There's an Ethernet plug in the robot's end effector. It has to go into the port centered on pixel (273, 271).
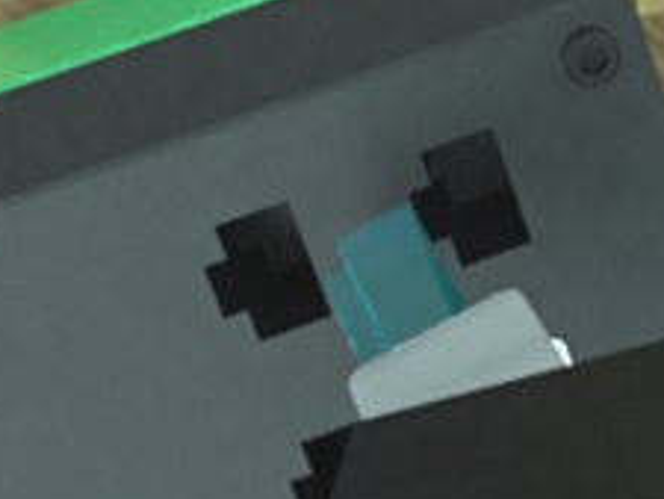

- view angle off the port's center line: 24°
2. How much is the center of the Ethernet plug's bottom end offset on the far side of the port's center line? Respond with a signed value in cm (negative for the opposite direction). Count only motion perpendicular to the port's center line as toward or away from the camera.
-0.48
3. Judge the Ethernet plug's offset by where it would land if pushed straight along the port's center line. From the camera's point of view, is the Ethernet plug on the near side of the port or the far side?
The near side.
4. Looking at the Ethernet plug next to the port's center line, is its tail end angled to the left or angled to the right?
right
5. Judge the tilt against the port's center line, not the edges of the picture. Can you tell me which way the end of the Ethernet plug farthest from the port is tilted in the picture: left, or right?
Right
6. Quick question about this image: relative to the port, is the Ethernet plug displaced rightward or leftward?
It's displaced rightward.
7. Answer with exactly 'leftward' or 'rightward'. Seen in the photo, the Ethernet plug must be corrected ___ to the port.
leftward
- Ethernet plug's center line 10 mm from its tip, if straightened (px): (389, 320)
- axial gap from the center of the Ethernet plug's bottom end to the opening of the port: 0.88 cm
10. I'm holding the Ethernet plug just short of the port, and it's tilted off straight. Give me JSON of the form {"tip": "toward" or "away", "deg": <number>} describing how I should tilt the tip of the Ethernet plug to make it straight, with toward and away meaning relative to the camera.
{"tip": "away", "deg": 14}
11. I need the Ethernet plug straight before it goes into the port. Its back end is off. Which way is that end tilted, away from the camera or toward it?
Away from the camera.
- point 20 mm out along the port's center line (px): (255, 380)
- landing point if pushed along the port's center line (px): (389, 226)
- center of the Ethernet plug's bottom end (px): (389, 267)
